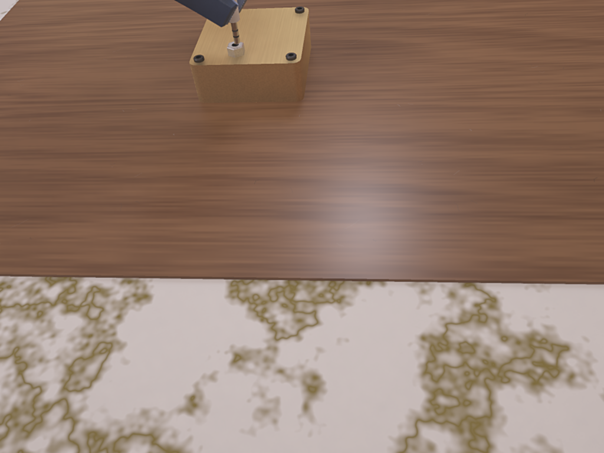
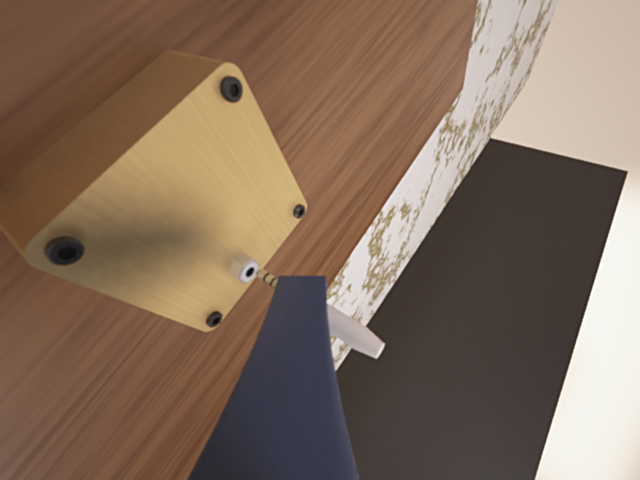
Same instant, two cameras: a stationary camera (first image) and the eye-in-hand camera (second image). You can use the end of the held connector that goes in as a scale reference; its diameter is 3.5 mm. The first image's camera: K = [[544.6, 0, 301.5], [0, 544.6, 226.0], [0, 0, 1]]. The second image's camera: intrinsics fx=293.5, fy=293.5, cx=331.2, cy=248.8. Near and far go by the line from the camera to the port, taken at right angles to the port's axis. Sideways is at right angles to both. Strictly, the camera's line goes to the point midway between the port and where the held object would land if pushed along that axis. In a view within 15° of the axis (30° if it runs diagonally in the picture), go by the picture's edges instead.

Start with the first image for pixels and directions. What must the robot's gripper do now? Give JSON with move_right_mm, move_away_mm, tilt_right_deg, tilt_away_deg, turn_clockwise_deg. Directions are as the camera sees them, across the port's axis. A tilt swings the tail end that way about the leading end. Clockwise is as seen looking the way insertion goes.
{"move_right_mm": -1.4, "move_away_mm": 2.0, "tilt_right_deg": 0, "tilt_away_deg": 0, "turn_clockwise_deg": 0}
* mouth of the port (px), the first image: [235, 44]
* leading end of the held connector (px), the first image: [237, 43]
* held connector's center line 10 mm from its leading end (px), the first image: [234, 26]
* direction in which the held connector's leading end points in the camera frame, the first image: [0.08, 0.67, 0.74]
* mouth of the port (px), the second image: [250, 272]
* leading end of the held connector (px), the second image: [258, 272]
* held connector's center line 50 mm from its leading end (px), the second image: [376, 348]
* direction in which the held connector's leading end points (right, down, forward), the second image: [-0.80, -0.42, 0.43]
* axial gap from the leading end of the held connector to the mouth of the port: 1.8 mm
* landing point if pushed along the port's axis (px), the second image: [255, 269]
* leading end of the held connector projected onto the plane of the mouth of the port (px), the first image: [237, 46]
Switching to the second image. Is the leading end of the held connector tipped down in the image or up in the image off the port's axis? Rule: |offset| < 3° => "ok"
ok
